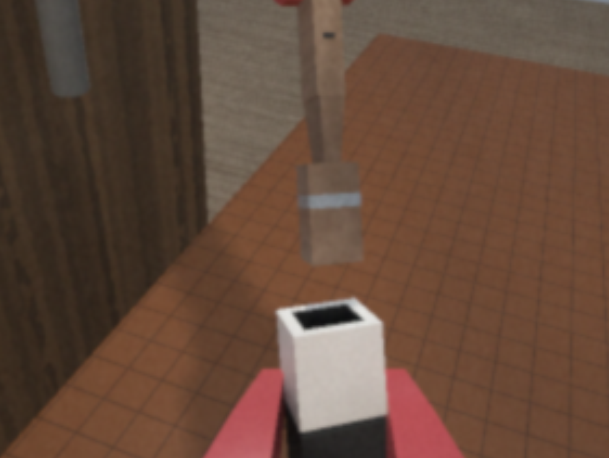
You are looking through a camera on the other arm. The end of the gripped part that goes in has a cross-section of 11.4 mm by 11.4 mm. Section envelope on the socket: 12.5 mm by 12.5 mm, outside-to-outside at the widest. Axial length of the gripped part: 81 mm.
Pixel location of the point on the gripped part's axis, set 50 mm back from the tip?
(319, 37)

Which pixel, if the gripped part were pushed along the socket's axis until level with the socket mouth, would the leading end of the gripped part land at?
(334, 309)

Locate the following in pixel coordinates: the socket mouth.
(326, 316)

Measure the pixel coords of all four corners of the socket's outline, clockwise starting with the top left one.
(292, 312), (345, 304), (363, 320), (305, 329)

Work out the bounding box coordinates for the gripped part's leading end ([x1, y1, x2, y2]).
[302, 255, 362, 266]

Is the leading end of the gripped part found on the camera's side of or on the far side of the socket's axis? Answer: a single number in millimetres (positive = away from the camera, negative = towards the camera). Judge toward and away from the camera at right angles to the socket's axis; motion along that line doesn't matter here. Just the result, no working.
4.3

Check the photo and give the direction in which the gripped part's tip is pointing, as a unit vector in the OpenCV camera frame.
[0.05, 1.00, 0.00]

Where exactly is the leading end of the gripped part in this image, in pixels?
(331, 260)

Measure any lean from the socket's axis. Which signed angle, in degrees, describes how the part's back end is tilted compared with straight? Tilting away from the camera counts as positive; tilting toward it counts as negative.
+5°

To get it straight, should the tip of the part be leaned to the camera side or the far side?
Lean it 5° to the far side.

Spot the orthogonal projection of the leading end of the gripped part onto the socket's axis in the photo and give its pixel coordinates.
(323, 265)

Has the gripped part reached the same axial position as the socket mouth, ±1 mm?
No

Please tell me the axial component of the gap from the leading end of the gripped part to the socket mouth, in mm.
11.2 mm
